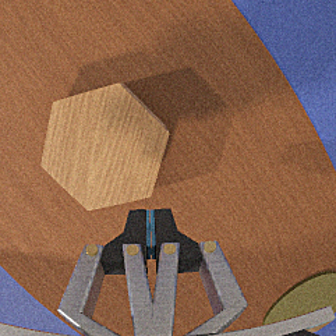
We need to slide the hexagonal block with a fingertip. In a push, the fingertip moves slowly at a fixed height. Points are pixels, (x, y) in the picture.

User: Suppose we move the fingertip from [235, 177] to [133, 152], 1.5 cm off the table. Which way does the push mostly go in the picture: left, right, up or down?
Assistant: left

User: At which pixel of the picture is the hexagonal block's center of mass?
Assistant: [105, 145]

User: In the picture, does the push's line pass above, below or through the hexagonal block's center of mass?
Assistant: Through it

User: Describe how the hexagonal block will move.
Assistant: It slides along with almost no turn.
